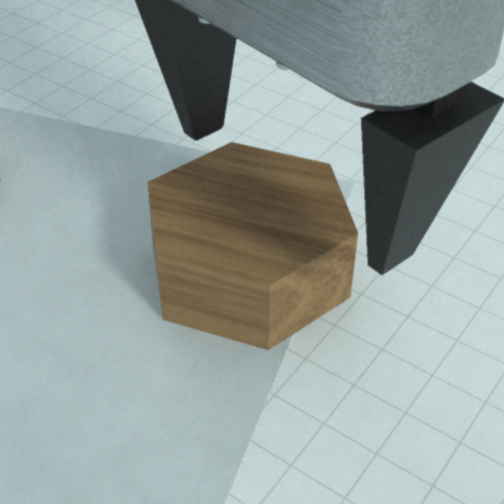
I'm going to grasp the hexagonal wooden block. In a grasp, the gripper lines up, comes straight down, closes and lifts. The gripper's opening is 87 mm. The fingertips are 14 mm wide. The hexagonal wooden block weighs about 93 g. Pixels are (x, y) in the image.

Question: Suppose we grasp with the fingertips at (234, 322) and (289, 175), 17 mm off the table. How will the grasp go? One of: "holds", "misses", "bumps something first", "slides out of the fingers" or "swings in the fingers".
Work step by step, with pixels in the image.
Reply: Way in: clear.
The fingers overlap it by 16 mm from their tips.
Width at the pads: 74 mm
Once gripped, the pads press on it about 5° from head-on.
Weight: about 93 g
Center of mass: (248, 239), 6 mm horizontally from the middle of where it's gripped
The pads can hold that.
Answer: holds
